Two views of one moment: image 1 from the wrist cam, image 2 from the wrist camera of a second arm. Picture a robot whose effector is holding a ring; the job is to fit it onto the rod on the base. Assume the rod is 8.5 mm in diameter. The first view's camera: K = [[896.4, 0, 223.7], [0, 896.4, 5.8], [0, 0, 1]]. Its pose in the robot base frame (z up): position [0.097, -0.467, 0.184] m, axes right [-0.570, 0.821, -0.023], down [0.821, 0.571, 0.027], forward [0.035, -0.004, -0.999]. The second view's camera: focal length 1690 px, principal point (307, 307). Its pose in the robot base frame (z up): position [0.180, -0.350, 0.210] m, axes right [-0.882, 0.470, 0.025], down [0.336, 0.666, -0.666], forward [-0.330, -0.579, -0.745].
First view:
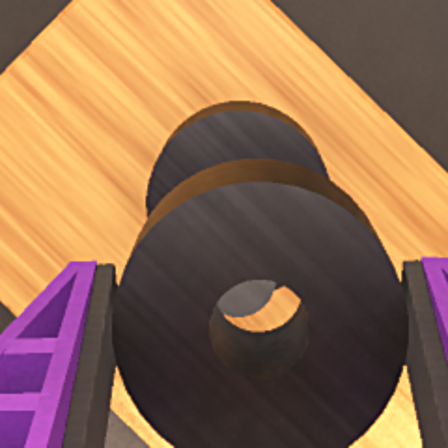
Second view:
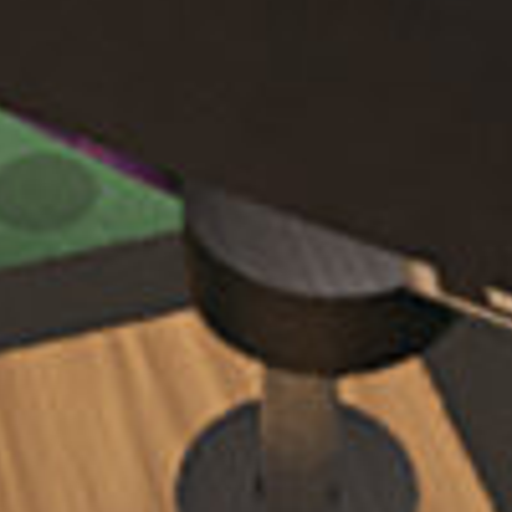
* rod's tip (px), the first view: (237, 279)
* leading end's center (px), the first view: (257, 287)
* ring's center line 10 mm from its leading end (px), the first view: (259, 323)
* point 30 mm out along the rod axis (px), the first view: (234, 407)
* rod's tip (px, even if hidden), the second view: (304, 288)
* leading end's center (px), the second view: (326, 269)
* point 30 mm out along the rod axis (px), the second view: (312, 54)
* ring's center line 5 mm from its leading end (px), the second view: (328, 233)
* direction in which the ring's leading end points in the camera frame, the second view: [-0.03, 0.67, 0.74]
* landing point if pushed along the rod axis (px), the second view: (325, 294)
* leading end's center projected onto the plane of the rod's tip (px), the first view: (257, 276)
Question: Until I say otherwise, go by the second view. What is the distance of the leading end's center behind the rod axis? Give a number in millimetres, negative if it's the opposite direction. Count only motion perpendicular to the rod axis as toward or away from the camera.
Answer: -0.6
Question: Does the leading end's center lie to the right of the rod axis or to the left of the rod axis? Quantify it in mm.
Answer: 2.2 mm right
